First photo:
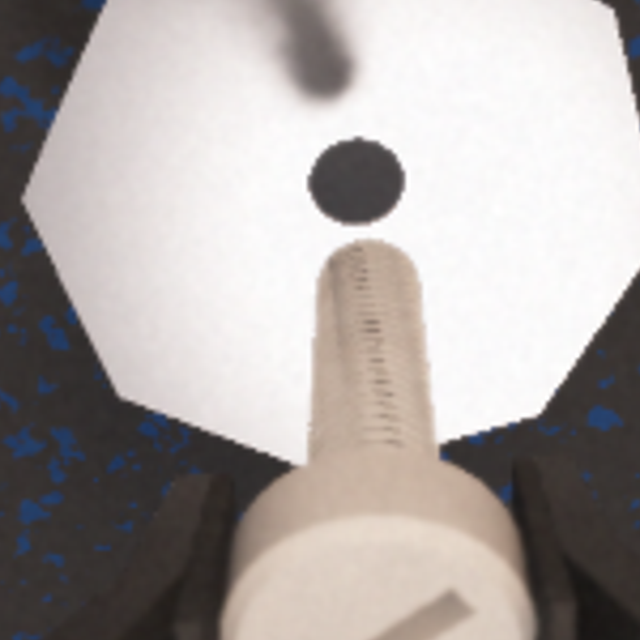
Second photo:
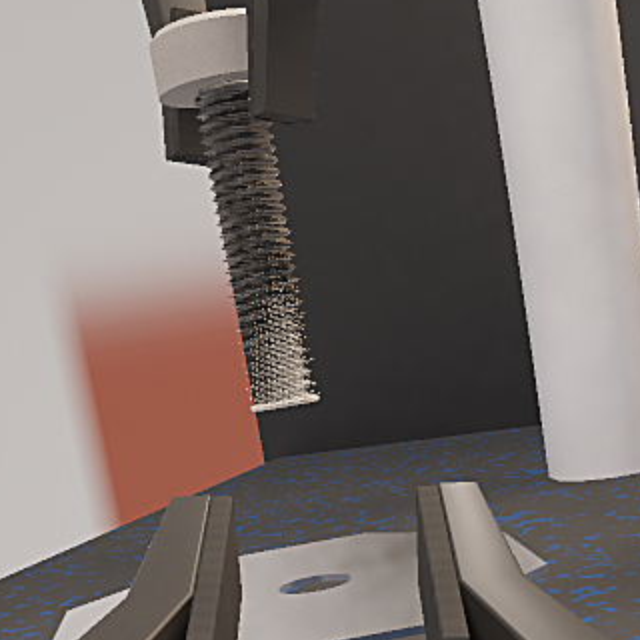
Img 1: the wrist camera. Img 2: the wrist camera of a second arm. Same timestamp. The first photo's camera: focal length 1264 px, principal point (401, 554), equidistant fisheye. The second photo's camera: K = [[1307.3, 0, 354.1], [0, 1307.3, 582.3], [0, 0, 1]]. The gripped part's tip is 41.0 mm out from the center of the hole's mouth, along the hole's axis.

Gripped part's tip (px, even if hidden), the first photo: (368, 283)
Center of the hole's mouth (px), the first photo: (356, 182)
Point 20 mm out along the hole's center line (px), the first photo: (362, 228)
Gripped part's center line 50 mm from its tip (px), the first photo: (373, 471)
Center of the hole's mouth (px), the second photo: (315, 583)
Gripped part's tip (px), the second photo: (285, 406)
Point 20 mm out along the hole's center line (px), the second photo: (300, 498)
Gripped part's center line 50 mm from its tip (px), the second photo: (244, 177)
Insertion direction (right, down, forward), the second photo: [0.16, 0.96, 0.21]
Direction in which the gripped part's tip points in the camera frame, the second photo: [0.17, 0.97, 0.16]
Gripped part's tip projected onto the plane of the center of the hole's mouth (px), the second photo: (316, 582)
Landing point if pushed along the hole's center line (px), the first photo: (355, 180)
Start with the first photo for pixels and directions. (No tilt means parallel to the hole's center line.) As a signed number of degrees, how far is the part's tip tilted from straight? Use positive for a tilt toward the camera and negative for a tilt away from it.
-2°
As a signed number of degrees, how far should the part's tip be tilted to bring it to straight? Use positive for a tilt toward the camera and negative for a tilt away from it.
+2°
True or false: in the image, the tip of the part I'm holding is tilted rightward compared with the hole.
True
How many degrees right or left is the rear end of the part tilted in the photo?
2° left.
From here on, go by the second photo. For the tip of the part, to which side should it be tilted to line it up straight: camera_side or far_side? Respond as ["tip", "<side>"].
["tip", "far_side"]
